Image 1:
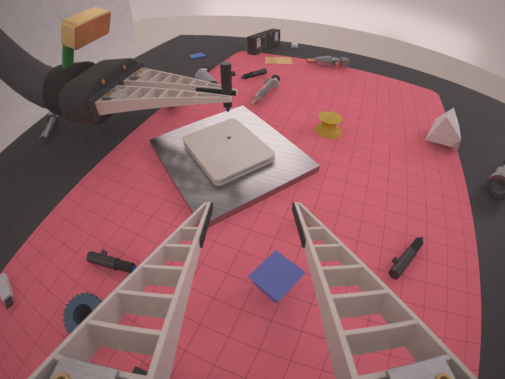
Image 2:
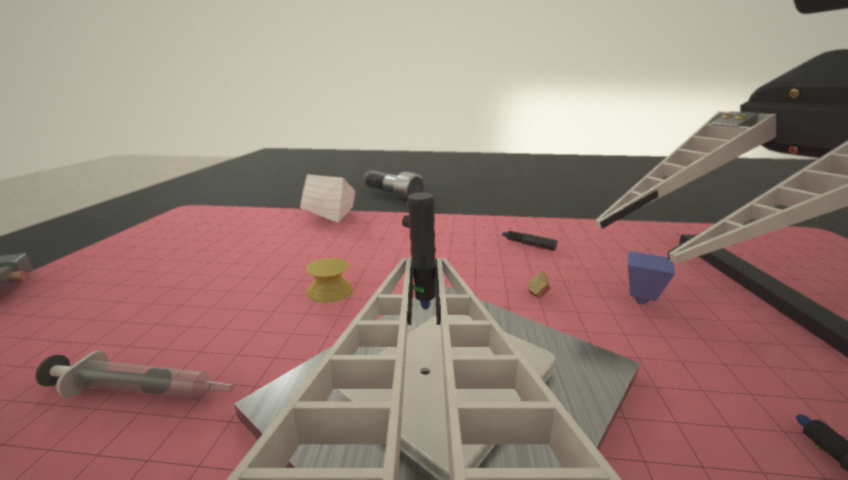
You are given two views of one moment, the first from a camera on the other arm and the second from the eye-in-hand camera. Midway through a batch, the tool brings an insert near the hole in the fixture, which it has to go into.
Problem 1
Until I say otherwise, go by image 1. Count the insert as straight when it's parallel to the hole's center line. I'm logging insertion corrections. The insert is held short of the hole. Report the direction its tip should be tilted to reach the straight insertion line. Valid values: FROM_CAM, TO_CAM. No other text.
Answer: FROM_CAM
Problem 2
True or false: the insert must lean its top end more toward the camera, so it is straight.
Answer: True
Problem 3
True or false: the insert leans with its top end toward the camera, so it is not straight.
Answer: False
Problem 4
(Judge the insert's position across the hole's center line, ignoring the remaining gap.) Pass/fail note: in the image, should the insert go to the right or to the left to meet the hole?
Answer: To the left
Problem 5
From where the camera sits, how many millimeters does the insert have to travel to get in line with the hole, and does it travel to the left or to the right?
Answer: 1 mm, to the left
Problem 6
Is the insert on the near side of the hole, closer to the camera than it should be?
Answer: Yes
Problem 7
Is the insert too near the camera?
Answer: Yes
